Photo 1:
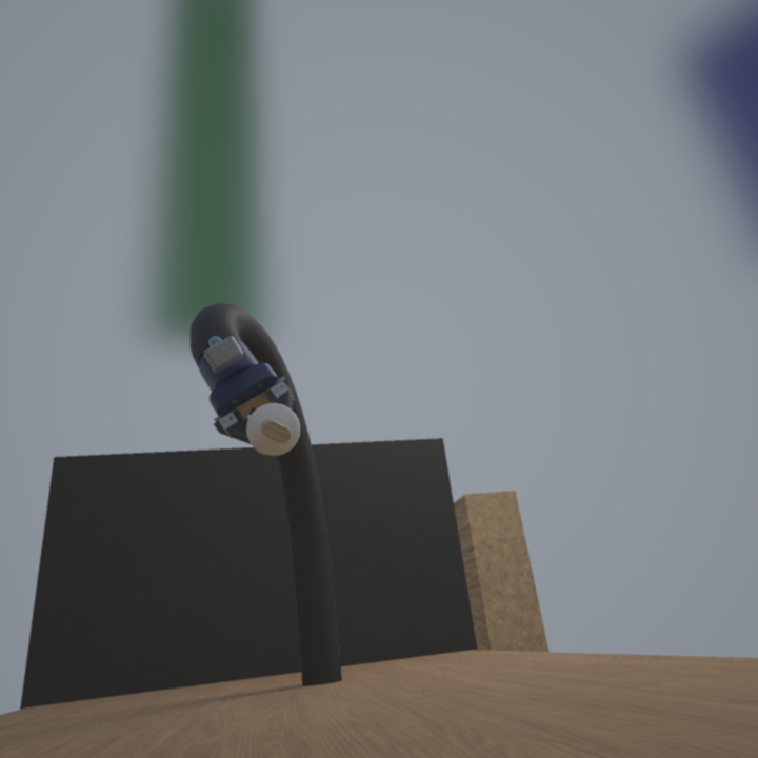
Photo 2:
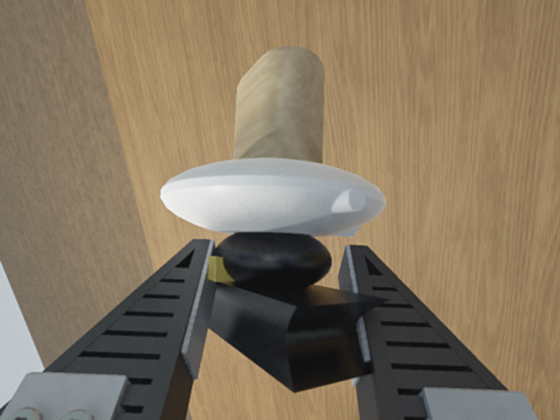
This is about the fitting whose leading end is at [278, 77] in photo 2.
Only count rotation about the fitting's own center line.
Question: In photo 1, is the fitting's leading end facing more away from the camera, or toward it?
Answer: toward
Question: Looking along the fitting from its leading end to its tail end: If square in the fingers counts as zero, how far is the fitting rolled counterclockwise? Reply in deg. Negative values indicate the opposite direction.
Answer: 31
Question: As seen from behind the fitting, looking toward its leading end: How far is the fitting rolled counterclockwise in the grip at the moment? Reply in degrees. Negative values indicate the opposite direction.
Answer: -31
